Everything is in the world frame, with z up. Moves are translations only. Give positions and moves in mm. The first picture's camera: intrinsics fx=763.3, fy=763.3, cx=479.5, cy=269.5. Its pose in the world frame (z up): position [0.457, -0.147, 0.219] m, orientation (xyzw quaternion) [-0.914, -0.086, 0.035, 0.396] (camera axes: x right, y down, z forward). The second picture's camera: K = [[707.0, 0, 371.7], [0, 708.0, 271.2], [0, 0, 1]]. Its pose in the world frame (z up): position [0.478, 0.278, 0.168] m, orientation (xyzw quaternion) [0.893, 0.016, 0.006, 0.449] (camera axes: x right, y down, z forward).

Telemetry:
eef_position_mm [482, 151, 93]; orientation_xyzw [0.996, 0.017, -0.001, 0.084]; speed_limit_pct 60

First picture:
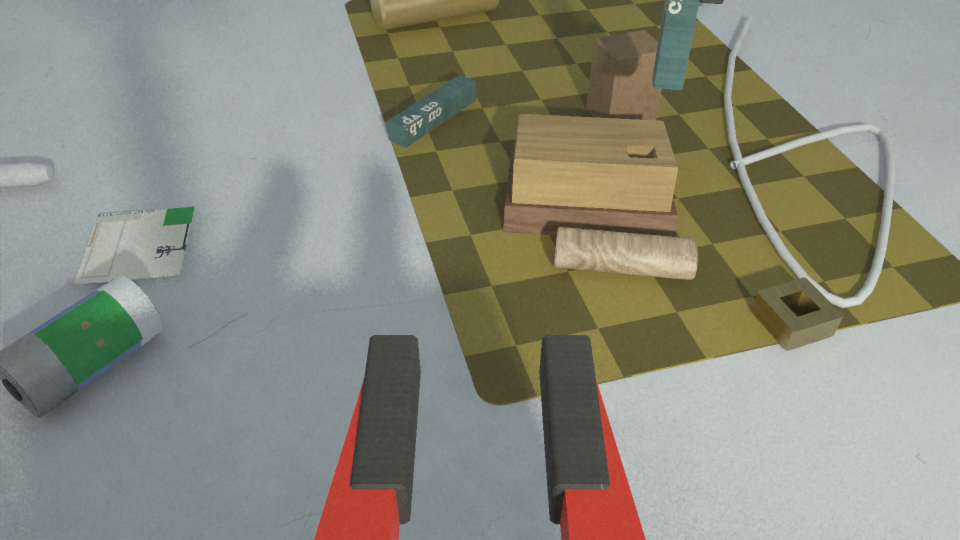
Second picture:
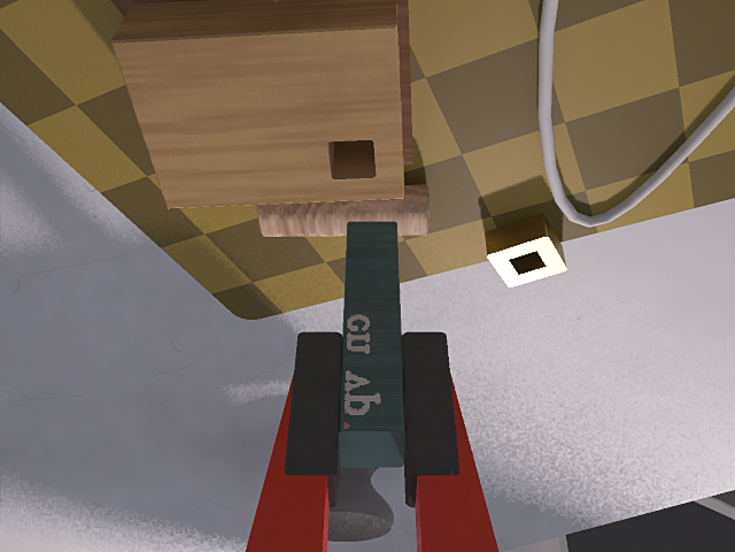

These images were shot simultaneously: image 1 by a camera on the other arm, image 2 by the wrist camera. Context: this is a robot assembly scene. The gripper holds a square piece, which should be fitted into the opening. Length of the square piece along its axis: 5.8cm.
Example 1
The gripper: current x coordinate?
482 mm
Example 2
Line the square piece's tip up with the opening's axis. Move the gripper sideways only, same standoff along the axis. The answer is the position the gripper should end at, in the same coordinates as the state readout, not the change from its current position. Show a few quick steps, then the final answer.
Now at [482, 151, 93]
Move by [-6, 1, 0]
x: 482 - 6 = 476
y: 151 + 1 = 152
z: 93 + 0 = 93
Answer: [476, 152, 93]
